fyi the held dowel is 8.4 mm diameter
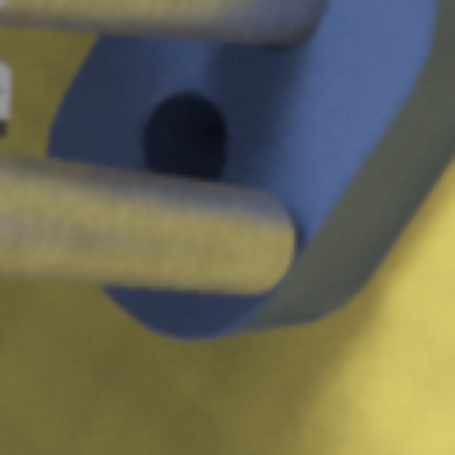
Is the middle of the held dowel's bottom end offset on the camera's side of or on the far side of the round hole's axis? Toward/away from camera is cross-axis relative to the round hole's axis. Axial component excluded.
Camera's side
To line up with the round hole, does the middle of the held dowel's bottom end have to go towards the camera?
No
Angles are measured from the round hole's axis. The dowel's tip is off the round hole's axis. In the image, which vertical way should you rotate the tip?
Up
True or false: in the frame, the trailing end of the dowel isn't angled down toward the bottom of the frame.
True
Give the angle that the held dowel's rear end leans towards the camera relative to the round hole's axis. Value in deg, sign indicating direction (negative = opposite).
-1
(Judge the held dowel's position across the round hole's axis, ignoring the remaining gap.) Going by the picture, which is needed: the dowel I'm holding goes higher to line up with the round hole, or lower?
higher
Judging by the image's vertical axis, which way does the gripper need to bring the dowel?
Up
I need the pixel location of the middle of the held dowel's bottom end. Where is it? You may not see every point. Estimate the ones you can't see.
[249, 241]
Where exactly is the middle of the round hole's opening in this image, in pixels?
[181, 144]
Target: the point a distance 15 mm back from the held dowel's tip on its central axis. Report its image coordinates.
[133, 229]
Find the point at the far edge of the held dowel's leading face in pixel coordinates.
[206, 243]
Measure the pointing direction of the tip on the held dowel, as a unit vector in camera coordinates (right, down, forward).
[0.63, 0.11, 0.77]
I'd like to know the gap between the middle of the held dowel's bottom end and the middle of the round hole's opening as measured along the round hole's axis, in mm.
2.2
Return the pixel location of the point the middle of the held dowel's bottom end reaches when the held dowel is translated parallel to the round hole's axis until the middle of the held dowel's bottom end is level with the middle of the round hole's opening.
[264, 240]
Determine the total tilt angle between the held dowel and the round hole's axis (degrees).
7
